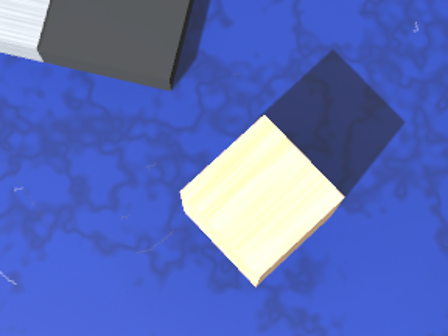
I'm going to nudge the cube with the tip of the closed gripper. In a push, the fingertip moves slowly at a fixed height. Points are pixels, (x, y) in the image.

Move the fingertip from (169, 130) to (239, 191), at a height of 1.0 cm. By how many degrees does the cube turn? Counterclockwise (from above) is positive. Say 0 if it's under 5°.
0
